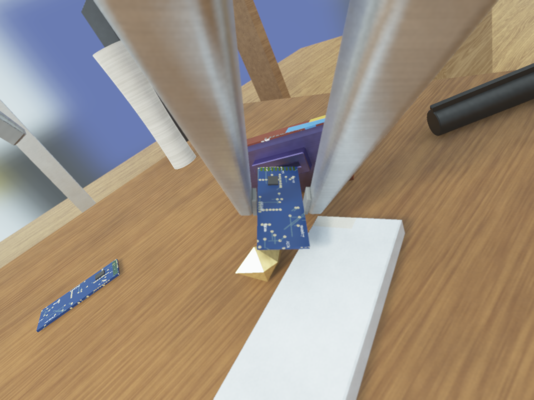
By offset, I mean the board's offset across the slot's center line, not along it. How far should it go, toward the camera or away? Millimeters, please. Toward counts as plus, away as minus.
-2.7 mm
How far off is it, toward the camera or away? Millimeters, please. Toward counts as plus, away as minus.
+2.7 mm
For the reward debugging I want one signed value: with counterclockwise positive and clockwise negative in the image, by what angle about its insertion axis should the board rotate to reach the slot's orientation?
24°
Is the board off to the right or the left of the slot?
It's off to the left.
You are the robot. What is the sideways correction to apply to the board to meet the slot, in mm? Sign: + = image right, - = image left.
+1.6 mm
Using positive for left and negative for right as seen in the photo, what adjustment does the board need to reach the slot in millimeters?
-1.6 mm
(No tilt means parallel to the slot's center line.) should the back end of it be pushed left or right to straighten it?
left
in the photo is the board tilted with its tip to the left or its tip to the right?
left
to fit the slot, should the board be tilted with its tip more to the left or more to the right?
right
